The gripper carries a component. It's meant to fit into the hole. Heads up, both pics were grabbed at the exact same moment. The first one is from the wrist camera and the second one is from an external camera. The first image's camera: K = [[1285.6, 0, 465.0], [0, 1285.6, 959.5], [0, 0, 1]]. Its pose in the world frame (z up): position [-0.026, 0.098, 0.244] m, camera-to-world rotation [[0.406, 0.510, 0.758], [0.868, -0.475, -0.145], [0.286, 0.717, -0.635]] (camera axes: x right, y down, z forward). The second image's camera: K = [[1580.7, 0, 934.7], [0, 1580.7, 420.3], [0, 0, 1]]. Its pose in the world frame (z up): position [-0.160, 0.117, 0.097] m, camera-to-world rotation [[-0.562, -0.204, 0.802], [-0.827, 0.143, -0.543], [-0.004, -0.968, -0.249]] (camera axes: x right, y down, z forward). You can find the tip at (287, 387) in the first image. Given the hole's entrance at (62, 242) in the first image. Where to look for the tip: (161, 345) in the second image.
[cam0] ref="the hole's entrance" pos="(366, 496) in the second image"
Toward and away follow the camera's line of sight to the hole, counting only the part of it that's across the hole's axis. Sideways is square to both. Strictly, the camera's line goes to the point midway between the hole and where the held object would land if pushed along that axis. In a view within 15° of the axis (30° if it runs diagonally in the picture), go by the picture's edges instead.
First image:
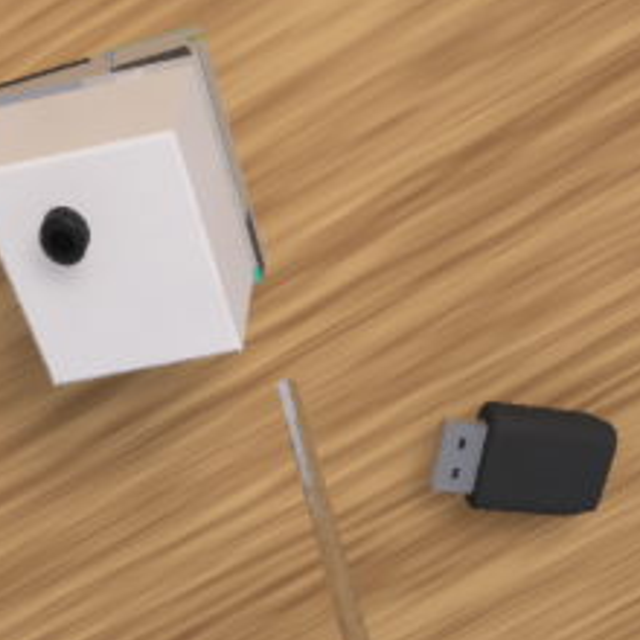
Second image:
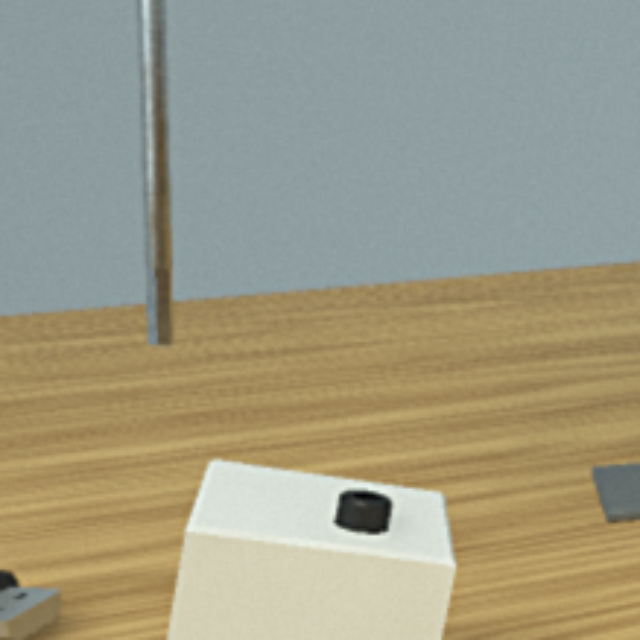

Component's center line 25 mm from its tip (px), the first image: (314, 487)
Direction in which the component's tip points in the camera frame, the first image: [-0.23, -0.79, 0.56]
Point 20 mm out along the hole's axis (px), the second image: (396, 342)
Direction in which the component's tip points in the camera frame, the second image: [-0.04, 0.99, 0.14]
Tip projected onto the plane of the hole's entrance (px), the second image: (148, 420)
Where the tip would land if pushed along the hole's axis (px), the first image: (290, 353)
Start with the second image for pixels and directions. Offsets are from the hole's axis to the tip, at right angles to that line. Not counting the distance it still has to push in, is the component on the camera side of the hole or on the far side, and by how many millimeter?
On the far side, 21.7 mm.
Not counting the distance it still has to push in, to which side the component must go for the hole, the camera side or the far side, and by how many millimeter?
To the camera side, 21.7 mm.
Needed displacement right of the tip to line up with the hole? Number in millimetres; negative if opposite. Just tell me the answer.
+27.0
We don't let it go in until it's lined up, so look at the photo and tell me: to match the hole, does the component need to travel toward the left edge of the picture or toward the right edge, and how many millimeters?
Toward the right edge, 27.0 mm
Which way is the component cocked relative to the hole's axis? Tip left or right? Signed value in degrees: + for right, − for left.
+10.2
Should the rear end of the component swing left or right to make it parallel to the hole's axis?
Right
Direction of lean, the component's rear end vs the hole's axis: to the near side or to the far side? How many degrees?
5.5 degrees to the far side
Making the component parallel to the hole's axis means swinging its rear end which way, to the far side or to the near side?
Near side
